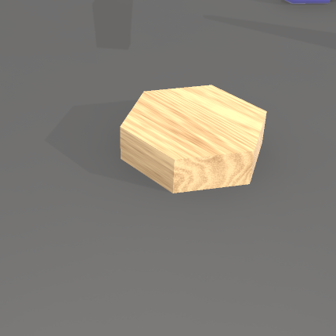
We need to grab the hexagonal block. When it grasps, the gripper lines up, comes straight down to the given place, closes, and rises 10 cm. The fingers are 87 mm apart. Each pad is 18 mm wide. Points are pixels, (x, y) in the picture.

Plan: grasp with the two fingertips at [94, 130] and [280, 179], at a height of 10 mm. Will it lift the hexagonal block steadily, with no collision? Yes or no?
Yes
